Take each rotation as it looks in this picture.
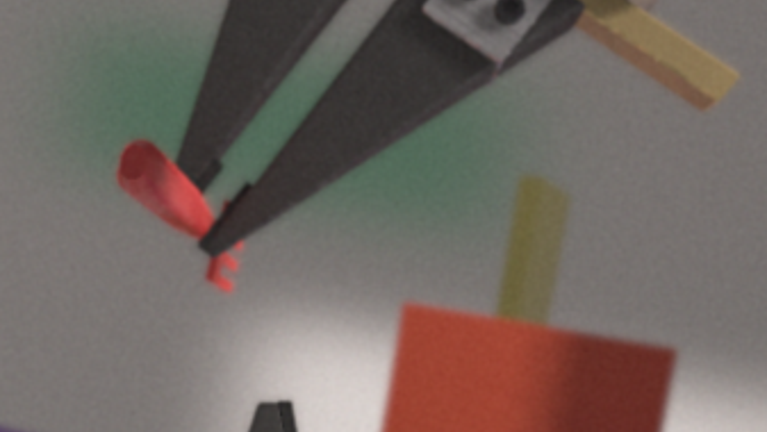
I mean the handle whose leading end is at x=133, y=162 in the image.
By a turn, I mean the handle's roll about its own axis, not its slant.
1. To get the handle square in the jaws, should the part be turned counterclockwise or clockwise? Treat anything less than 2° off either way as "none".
Clockwise

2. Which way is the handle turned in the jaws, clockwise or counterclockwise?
Counterclockwise
